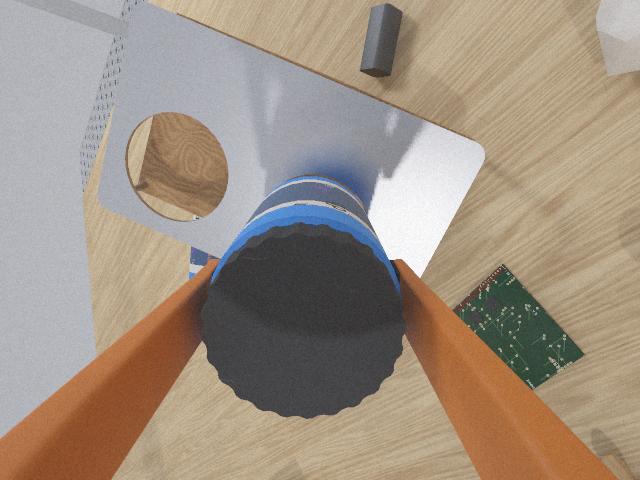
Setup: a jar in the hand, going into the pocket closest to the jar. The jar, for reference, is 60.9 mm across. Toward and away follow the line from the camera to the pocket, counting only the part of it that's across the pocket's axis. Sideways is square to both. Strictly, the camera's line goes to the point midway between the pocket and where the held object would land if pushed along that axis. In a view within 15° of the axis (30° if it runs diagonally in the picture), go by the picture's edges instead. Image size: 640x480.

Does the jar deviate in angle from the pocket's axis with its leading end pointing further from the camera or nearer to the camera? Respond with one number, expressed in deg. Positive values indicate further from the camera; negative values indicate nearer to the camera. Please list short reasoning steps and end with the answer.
Leading end at (311, 233)
50 mm back along its center line: (308, 265)
If it were straight, that would be at (289, 270)
The difference has a component of 13.3 px nearer to the camera
At about 2.19 px/mm, that's 13.3 / 2.19 = 6.1 mm
Its rear end leans asin(6.1 / 50) = 7° that way, so its leading end points further from the camera
So: +7
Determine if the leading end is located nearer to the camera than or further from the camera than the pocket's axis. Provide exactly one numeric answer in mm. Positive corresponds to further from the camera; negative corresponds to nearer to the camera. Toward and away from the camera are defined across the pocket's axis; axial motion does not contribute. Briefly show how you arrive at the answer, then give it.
Leading end at (311, 233), pocket at (314, 229)
Gap along the axis ≈ 26.1 mm
Pushed straight in, it lands at (319, 219)
Its miss has a component of 10.5 px nearer to the camera
Scale that way ≈ 1.6 px/mm
Offset = 10.5 / 1.6 = 6.6 mm
So: -6.6
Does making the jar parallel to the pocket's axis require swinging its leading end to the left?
No
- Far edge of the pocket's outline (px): (289, 271)
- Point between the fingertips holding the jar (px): (307, 282)
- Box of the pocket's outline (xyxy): [260, 174, 369, 279]
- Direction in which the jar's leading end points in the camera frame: [0.00, -0.28, 0.96]
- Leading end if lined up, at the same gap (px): (305, 243)
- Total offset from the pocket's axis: 6.6 mm
